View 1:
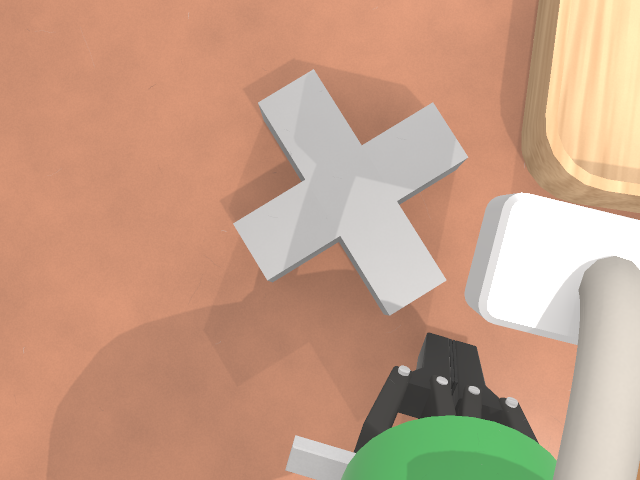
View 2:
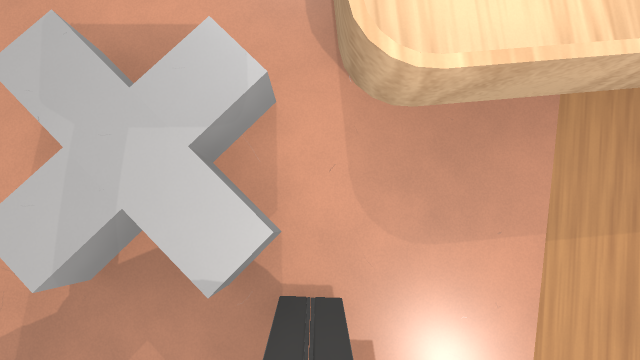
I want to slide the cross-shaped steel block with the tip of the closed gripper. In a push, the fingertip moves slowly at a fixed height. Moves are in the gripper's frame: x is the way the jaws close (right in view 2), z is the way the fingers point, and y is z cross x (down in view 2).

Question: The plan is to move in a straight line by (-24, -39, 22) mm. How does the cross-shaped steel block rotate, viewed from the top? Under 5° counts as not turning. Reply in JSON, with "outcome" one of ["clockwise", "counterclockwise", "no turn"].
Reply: {"outcome": "counterclockwise"}

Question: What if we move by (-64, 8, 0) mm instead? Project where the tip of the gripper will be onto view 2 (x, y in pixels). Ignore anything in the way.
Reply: (135, 324)
